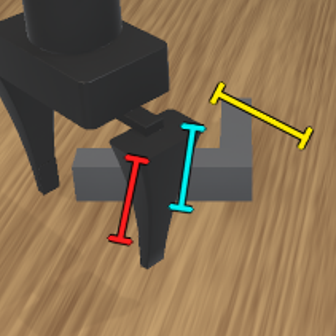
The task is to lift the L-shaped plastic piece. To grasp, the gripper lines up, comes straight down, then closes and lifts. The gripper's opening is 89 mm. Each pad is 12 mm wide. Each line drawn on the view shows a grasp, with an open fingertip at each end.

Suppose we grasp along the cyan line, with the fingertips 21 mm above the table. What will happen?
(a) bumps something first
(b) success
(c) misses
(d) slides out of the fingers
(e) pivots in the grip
b
